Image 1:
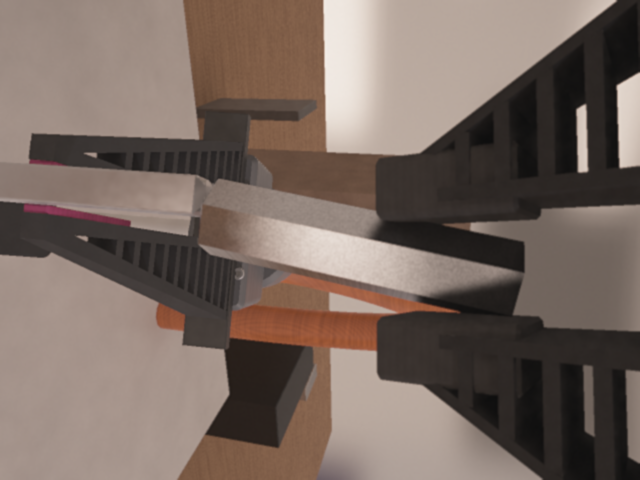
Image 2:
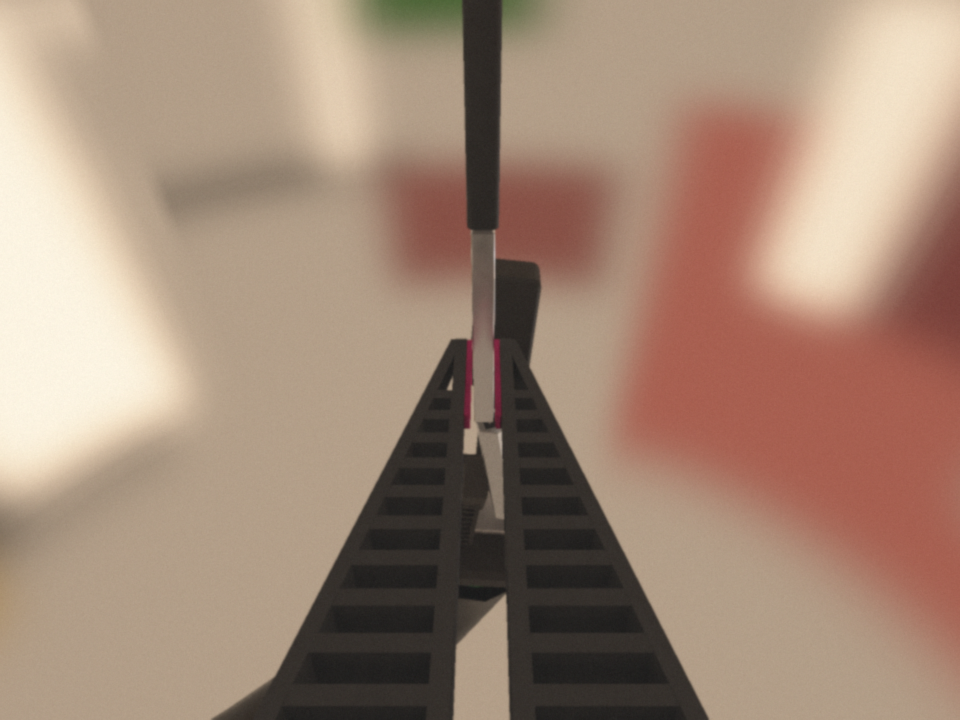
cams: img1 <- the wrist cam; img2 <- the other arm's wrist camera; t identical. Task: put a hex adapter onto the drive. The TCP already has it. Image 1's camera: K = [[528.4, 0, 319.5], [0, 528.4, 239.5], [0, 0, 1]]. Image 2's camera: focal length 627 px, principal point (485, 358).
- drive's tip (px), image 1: (208, 197)
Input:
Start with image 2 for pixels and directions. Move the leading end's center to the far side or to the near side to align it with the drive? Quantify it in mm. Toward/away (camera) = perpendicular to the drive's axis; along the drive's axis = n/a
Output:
0.0 mm
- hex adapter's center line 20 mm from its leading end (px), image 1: (330, 242)
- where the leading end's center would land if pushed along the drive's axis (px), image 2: (493, 418)
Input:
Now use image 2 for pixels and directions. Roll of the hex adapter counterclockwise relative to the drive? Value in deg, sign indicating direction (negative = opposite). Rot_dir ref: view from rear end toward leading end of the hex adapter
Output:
-13
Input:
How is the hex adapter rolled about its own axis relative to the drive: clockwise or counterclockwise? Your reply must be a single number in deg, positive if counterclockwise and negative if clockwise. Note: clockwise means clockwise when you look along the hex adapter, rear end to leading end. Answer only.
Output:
-13
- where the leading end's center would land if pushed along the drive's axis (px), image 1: (206, 216)
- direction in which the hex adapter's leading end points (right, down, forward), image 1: [-0.96, -0.21, 0.16]
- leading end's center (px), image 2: (493, 420)
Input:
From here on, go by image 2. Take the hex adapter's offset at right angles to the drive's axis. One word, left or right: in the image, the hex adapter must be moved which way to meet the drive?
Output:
left
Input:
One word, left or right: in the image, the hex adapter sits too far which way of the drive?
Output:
right
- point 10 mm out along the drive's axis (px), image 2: (483, 438)
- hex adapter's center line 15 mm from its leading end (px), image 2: (498, 449)
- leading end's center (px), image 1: (213, 217)
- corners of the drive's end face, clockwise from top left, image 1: (204, 179), (215, 184), (212, 214), (201, 211)
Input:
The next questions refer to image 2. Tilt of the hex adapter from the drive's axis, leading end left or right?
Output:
left
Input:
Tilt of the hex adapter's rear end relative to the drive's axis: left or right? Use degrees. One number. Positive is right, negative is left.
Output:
7
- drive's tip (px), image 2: (483, 418)
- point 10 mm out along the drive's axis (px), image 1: (267, 201)
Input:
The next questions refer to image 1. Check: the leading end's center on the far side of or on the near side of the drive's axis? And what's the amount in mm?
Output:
0.3 mm to the near side
